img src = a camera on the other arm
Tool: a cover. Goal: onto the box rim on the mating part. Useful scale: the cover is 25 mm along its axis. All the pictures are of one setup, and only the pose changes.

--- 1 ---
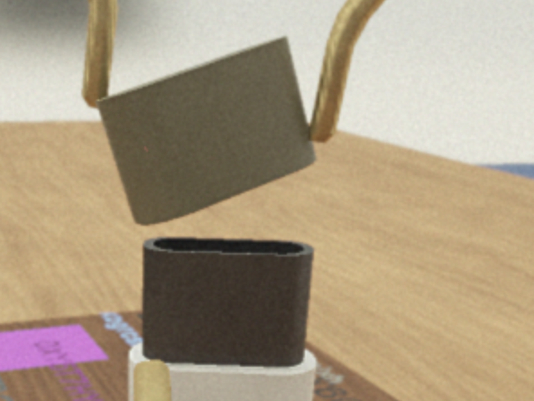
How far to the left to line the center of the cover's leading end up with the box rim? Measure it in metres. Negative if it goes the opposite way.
-0.0010
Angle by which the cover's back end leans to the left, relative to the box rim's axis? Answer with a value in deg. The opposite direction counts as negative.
+19
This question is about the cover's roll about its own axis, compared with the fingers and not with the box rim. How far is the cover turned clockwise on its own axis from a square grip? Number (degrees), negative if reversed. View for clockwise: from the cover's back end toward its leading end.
-26
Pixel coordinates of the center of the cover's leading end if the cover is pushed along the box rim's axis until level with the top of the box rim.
(223, 247)
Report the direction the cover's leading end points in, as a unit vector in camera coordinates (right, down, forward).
[0.30, 0.88, 0.36]
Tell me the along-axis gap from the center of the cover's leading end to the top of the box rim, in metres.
0.0117 m

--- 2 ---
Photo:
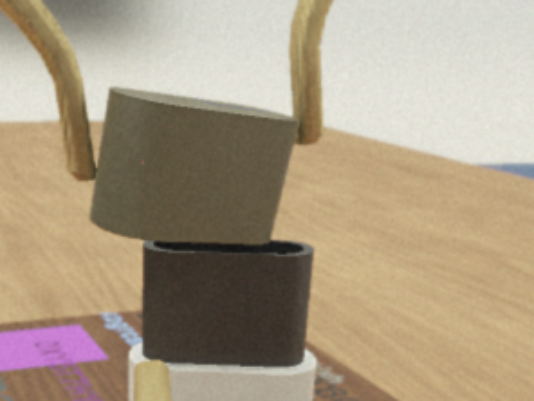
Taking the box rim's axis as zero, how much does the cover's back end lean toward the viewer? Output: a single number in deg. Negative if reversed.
0
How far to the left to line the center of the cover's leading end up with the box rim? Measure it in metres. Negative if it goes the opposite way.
-0.0095
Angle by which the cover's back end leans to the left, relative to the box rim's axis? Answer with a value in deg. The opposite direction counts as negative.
-9
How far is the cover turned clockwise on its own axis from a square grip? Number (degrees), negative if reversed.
-15
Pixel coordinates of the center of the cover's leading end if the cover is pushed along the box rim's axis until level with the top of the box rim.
(181, 251)
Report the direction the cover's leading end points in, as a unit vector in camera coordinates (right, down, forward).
[-0.18, 0.90, 0.40]
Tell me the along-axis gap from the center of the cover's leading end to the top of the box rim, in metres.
0.0046 m

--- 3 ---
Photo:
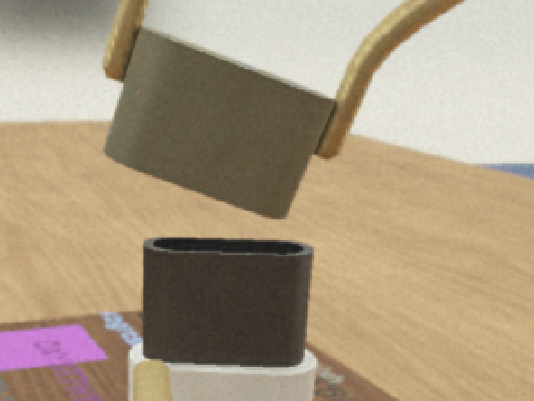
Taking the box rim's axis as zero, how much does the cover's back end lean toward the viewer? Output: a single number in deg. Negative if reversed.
+1
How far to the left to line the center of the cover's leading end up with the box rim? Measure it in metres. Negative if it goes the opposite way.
-0.0074
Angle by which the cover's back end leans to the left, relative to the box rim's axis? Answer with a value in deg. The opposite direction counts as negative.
-18
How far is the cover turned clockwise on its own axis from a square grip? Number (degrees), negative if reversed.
0
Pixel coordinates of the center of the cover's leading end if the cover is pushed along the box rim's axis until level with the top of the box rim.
(193, 243)
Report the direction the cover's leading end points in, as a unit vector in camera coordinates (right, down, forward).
[-0.33, 0.85, 0.41]
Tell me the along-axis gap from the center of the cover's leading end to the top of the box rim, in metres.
0.0127 m

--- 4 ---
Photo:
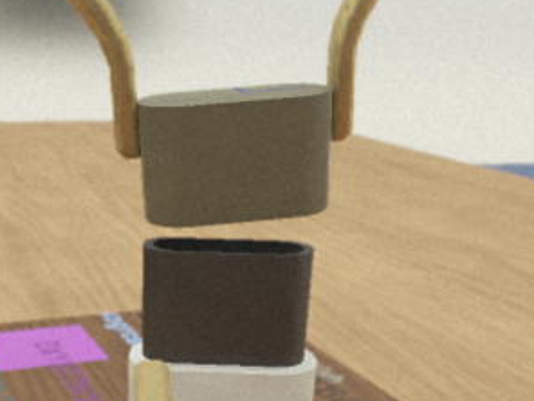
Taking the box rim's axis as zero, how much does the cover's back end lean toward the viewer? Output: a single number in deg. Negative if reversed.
+5
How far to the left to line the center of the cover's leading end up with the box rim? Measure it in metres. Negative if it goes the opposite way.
+0.0013
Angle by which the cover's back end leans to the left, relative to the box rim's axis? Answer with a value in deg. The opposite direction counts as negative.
+4
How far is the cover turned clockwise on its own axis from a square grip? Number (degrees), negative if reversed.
0
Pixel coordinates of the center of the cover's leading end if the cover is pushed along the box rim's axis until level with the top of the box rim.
(234, 234)
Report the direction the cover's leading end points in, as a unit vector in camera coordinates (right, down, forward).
[0.06, 0.88, 0.47]
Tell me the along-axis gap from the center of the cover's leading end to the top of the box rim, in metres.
0.0053 m

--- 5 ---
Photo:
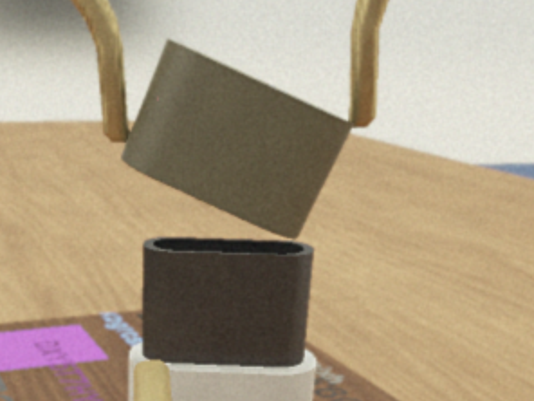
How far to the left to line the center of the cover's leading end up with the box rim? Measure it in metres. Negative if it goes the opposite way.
-0.0044
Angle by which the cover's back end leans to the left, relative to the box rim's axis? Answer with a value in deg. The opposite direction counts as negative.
-22
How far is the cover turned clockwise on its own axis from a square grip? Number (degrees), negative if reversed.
+5
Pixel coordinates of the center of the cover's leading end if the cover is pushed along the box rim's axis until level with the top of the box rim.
(207, 244)
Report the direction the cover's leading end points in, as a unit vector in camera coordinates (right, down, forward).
[-0.39, 0.84, 0.38]
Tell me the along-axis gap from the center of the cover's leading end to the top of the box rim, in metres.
0.0100 m

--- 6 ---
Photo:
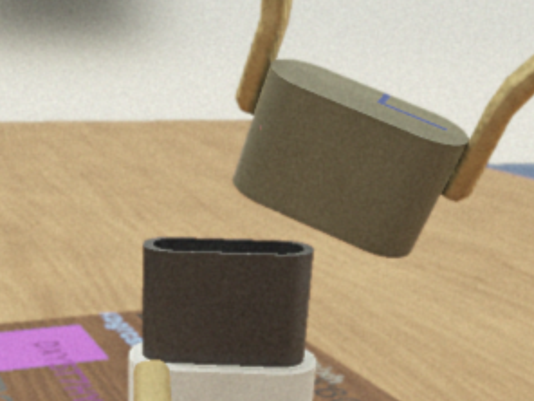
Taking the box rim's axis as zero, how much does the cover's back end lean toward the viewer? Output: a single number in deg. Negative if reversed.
+14
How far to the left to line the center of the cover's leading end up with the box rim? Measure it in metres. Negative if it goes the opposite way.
+0.0190
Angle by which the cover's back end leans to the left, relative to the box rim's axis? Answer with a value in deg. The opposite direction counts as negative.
-16
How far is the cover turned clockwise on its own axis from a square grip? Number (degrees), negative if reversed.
0
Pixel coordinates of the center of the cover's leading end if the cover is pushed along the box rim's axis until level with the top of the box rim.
(318, 246)
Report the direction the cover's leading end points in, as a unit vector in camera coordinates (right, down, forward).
[-0.25, 0.75, 0.61]
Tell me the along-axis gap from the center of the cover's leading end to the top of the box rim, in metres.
0.0070 m

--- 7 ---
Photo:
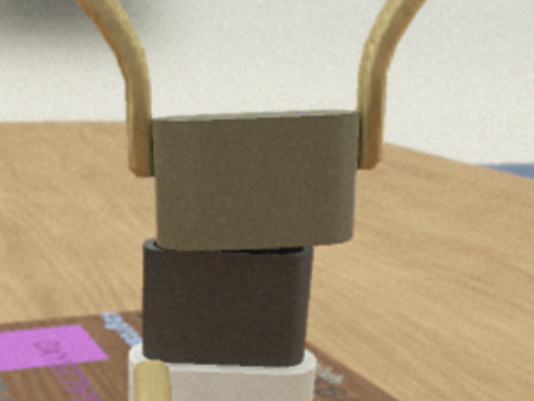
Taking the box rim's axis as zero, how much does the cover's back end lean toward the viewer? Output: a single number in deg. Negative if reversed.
-2
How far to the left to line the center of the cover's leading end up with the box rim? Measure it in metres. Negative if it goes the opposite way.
+0.0054
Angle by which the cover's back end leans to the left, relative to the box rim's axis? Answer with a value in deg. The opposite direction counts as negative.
+3
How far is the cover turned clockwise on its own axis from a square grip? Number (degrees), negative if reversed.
-3
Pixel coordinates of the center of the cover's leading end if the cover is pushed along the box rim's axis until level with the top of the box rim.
(253, 250)
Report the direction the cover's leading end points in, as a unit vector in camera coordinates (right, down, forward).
[0.04, 0.93, 0.36]
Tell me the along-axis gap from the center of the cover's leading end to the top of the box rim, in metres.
0.0022 m

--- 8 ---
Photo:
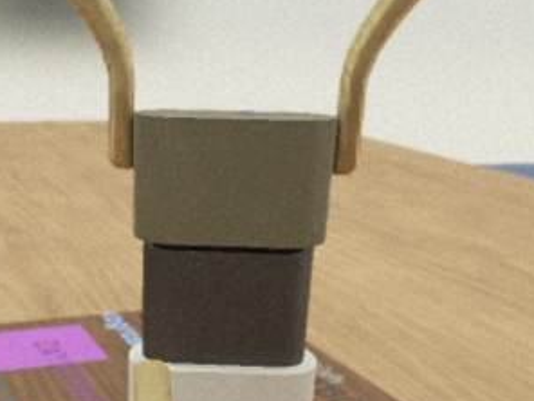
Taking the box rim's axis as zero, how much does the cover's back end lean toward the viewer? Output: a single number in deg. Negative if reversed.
0
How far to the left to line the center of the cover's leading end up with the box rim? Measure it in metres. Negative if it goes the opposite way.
0.0000
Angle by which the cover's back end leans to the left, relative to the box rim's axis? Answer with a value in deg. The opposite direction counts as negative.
0
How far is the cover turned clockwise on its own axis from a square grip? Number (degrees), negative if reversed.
0
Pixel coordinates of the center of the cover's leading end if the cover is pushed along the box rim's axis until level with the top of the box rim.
(228, 245)
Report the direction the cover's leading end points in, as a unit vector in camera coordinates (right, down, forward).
[-0.02, 0.92, 0.40]
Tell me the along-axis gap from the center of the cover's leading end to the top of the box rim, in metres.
0.0019 m
